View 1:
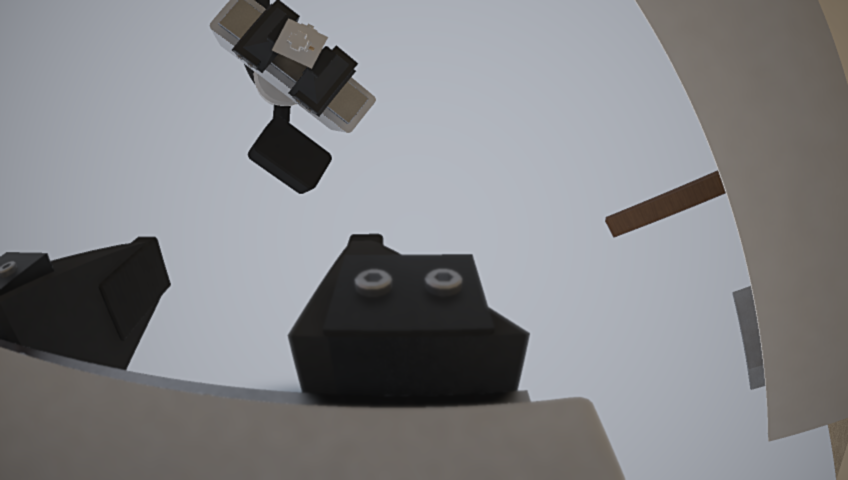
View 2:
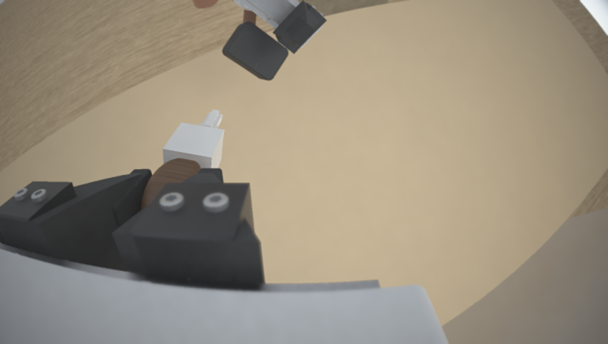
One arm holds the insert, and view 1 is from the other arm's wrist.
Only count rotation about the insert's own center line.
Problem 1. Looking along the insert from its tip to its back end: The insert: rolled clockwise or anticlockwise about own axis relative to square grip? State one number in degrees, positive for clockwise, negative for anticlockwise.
-13
